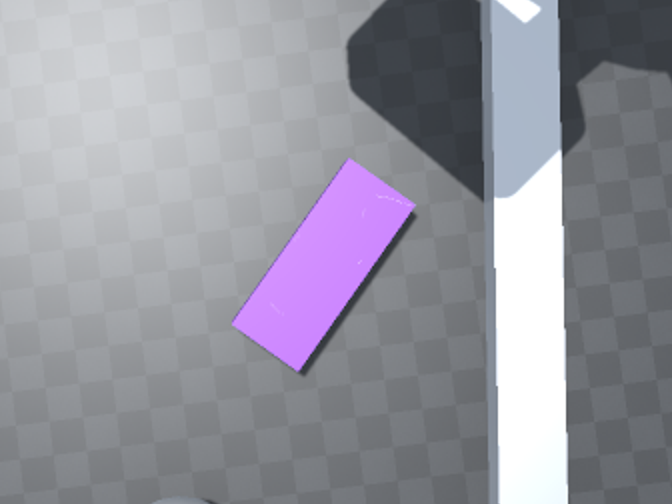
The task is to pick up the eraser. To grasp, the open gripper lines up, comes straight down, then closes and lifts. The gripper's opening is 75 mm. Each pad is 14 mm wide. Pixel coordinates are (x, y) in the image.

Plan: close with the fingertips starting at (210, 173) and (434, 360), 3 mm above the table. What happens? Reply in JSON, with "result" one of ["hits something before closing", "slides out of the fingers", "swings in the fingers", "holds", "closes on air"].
{"result": "holds"}
